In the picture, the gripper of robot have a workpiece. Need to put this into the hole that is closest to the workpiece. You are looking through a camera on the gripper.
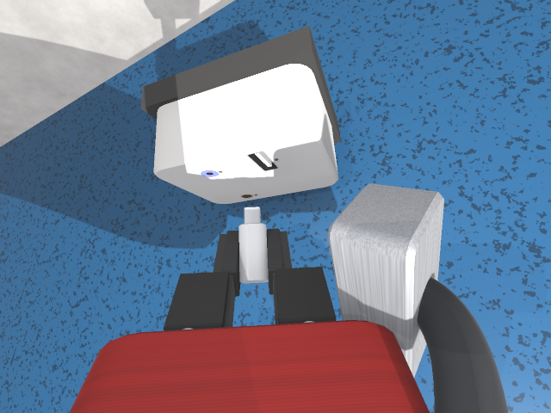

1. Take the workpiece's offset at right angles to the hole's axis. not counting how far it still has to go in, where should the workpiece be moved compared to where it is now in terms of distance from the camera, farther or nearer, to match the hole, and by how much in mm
nearer, 5.2 mm
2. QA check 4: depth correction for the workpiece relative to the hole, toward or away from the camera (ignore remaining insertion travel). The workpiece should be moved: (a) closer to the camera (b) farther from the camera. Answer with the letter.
a
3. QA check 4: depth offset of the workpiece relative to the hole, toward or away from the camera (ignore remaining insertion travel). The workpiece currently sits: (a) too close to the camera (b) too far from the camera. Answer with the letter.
b
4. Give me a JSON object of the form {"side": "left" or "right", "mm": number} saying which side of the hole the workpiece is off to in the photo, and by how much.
{"side": "left", "mm": 6.5}
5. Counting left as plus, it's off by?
6.5 mm
